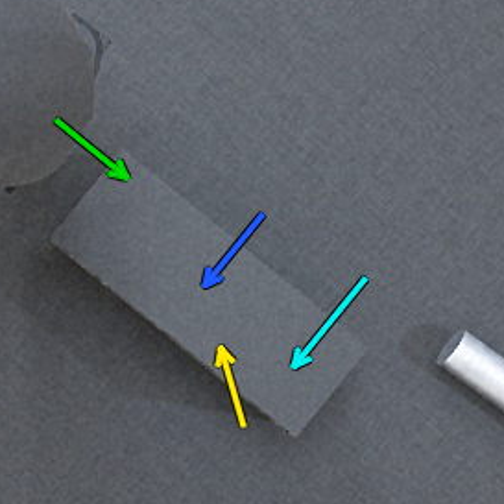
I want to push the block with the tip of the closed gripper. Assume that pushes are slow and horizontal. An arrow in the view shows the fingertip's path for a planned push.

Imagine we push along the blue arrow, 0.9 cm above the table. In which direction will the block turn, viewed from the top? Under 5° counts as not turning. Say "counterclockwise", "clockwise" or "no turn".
no turn
